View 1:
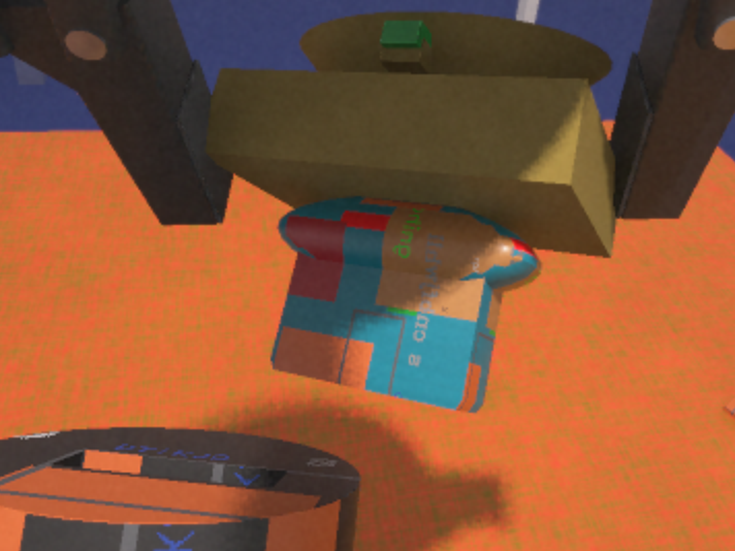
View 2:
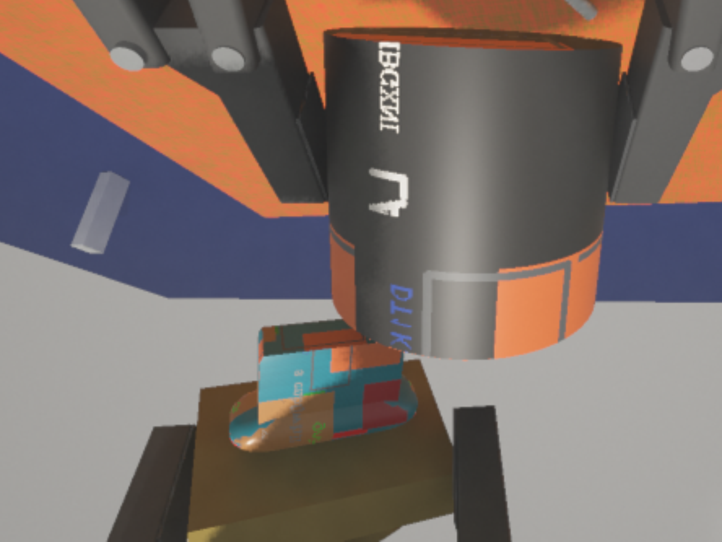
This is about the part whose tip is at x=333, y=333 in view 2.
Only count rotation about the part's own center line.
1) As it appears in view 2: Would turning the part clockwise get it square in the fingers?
Yes
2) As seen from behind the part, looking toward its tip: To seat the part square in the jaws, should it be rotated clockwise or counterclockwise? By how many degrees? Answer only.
20° counterclockwise
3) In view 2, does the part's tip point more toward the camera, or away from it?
Toward
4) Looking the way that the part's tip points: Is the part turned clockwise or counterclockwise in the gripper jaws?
Clockwise
